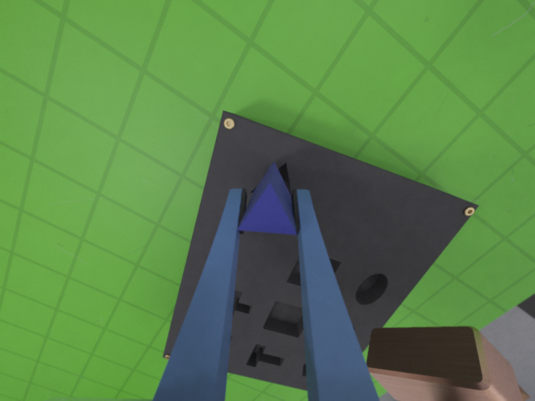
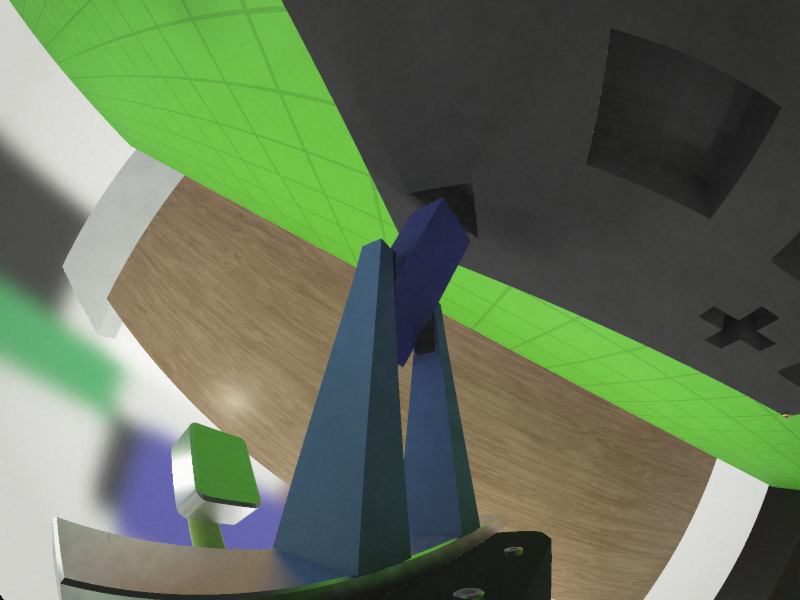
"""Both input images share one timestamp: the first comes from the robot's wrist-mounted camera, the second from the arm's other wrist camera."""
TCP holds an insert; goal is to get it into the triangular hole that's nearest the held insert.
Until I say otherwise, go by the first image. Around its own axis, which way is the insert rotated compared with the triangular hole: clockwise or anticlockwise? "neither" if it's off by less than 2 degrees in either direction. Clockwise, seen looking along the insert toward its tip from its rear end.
anticlockwise
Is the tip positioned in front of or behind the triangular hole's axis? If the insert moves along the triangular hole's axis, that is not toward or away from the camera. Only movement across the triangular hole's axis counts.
in front
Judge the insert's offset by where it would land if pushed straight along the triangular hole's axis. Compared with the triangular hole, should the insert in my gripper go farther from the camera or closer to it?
It should go farther from the camera.
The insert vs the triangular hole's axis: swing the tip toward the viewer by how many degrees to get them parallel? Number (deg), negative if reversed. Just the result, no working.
1.0
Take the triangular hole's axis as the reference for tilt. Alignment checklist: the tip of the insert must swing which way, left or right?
left
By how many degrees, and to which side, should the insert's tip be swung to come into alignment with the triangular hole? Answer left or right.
2.5 degrees, left
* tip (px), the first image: (272,183)
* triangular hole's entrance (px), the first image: (276,187)
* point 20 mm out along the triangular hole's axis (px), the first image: (277,199)
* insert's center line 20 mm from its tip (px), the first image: (271,193)
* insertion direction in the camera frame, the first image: [0.02, -0.36, 0.93]
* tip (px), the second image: (441,217)
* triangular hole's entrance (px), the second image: (451,206)
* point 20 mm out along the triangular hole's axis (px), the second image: (422,255)
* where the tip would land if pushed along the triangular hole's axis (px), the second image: (445,211)
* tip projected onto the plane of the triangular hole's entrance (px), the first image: (272,181)
